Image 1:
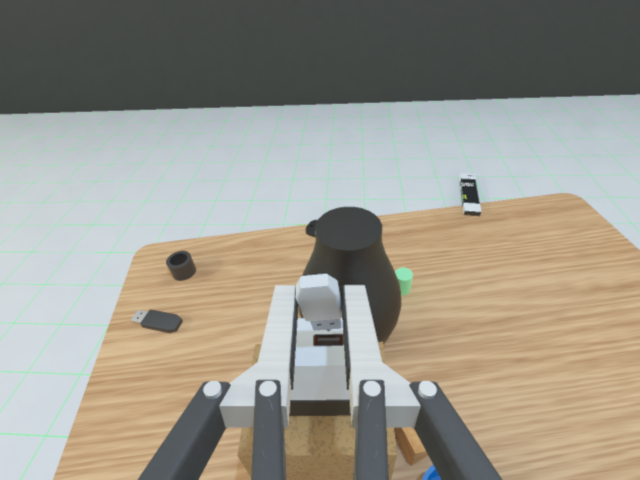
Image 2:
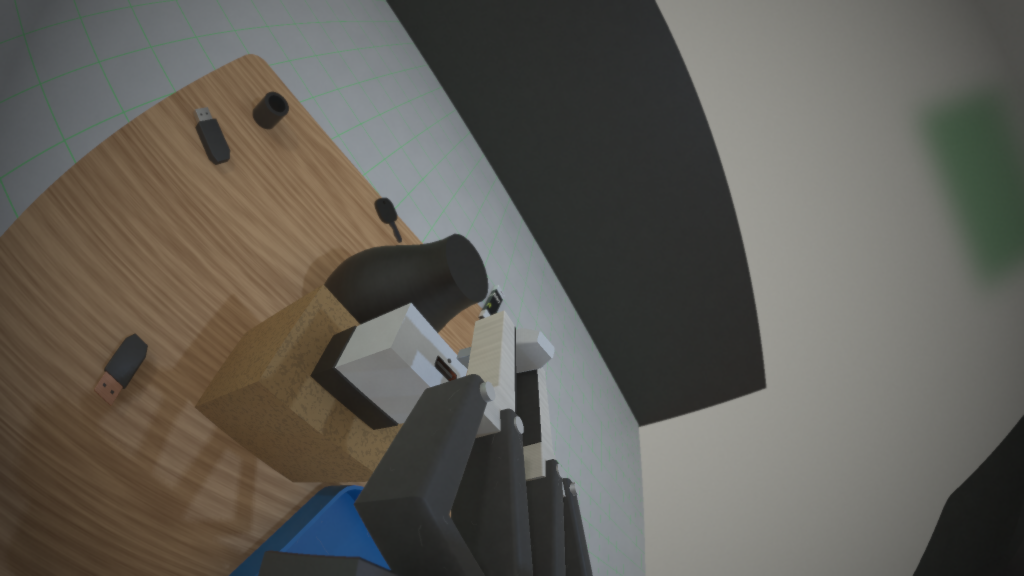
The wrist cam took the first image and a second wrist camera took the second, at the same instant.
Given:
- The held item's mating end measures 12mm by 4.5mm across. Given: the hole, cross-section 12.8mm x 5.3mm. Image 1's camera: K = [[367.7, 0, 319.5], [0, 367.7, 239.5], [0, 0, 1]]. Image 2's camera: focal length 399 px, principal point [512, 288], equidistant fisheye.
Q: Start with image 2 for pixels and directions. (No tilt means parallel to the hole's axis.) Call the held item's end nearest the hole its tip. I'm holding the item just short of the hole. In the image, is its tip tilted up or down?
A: Up
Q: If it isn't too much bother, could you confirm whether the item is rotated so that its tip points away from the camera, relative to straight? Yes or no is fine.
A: Yes
